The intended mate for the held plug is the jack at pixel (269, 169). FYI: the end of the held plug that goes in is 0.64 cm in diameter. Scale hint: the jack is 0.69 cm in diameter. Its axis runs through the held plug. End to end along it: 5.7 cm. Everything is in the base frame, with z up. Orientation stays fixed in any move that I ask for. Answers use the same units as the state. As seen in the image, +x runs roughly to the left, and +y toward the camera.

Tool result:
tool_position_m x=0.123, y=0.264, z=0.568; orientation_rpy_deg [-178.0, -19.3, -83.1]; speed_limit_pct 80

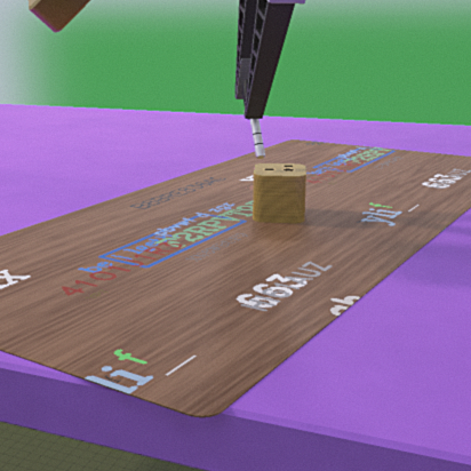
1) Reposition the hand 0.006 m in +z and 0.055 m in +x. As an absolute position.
x=0.178, y=0.264, z=0.574
